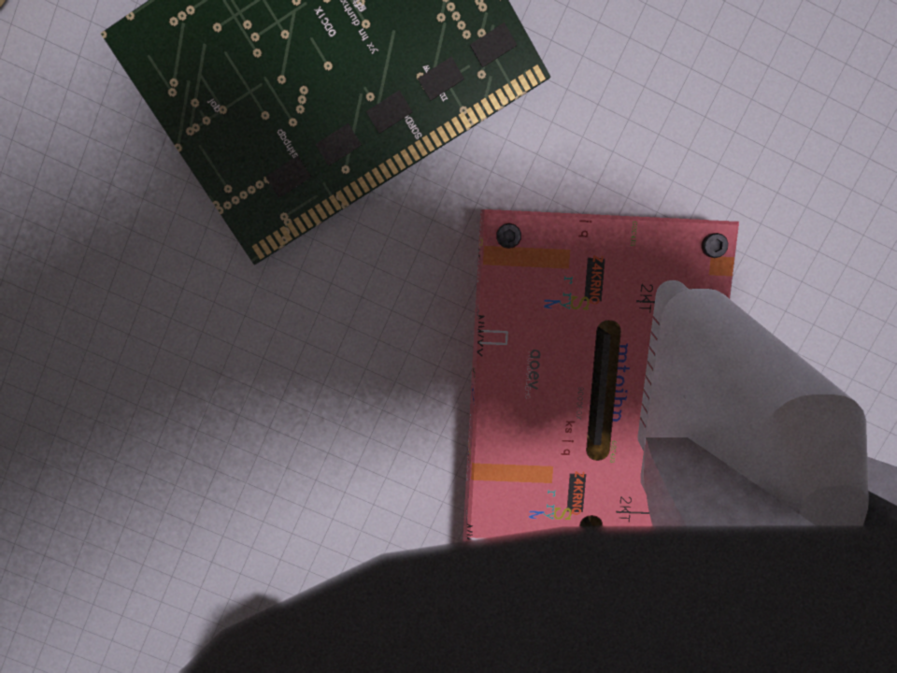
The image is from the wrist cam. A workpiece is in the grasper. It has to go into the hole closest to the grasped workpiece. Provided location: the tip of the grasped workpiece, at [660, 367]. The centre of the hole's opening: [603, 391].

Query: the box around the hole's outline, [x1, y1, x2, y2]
[585, 320, 622, 460]

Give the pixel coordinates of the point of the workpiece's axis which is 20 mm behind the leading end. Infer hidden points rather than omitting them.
[700, 422]

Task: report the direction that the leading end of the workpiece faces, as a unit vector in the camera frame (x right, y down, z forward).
[-0.01, -0.38, 0.93]

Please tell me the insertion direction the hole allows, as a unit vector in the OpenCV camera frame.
[-0.01, -0.18, 0.98]

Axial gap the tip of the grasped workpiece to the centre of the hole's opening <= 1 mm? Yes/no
no

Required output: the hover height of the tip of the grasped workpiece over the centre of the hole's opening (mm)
32.3

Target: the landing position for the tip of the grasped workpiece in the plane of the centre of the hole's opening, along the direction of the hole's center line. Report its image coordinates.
[614, 335]

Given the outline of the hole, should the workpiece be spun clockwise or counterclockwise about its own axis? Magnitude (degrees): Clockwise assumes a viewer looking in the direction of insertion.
2.5 deg clockwise

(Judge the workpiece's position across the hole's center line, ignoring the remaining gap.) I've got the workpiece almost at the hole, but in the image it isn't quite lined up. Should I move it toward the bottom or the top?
bottom

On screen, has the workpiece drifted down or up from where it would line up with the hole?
Up

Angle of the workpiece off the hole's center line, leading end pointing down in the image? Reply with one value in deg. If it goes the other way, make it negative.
-11.8

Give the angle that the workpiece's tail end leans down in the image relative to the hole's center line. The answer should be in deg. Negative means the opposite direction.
11.8
